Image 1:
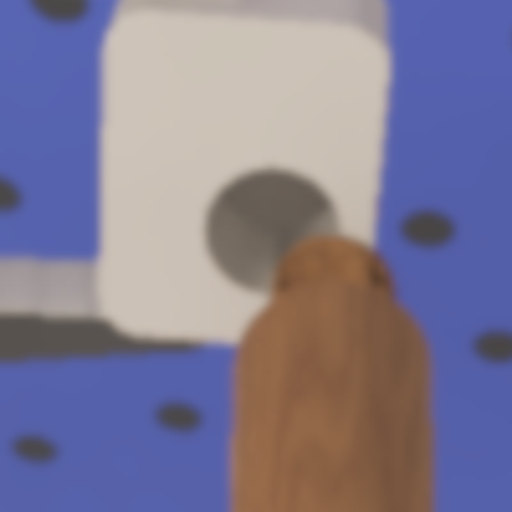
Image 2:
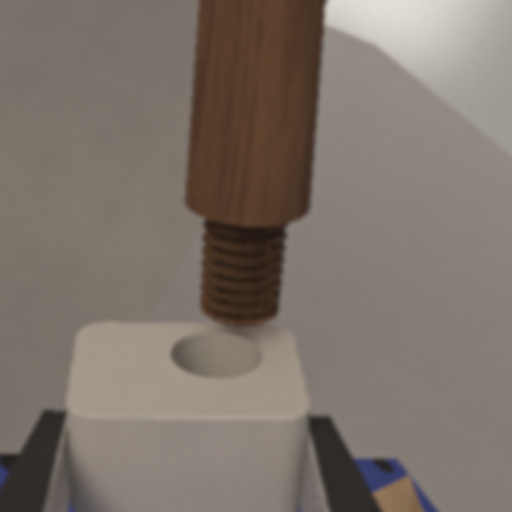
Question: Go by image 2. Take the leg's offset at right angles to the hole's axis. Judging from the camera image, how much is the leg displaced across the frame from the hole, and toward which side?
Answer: 4 mm toward the right

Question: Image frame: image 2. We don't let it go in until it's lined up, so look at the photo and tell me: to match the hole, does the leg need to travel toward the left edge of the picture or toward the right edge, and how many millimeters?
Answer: Toward the left edge, 4 mm

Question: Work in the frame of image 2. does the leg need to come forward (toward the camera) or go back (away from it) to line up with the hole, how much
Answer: forward, 8 mm

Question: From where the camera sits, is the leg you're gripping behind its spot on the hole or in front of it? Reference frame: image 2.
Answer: Behind

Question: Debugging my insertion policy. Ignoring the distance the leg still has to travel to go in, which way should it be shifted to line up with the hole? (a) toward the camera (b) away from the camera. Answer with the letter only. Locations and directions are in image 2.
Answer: a
